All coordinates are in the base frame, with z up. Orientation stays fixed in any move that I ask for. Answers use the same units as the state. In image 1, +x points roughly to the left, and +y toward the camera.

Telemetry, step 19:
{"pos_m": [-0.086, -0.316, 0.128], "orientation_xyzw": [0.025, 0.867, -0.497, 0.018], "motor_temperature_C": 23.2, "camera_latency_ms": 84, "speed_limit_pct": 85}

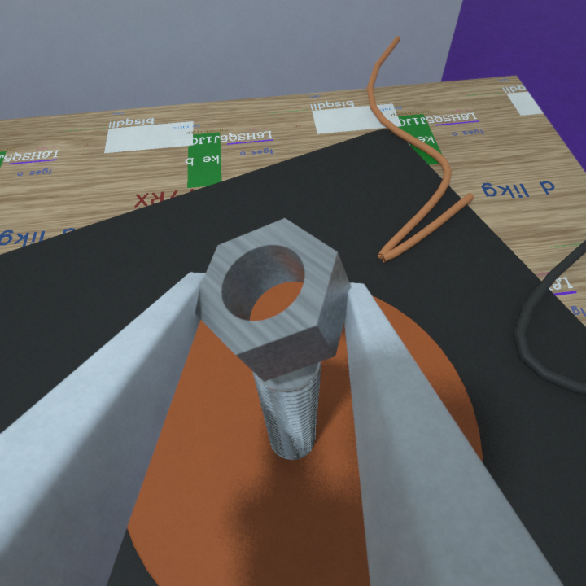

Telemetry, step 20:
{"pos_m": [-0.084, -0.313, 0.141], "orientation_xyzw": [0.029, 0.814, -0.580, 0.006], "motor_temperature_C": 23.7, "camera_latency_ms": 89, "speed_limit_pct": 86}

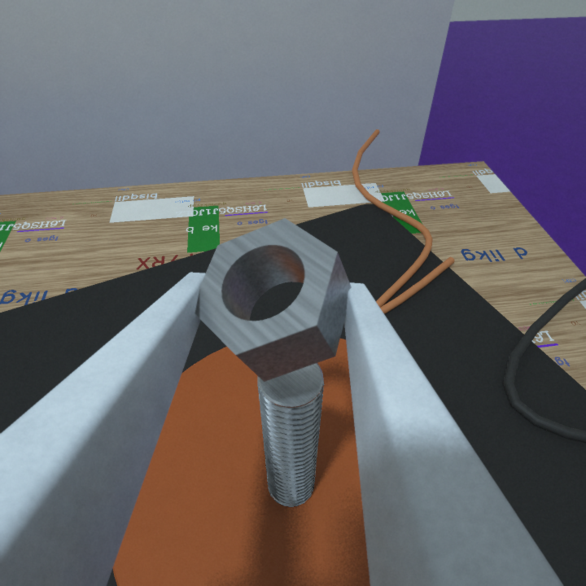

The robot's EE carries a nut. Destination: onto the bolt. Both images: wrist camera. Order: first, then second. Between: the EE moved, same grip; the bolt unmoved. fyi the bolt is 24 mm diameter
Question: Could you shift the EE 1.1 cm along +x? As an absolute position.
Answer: [-0.073, -0.313, 0.141]
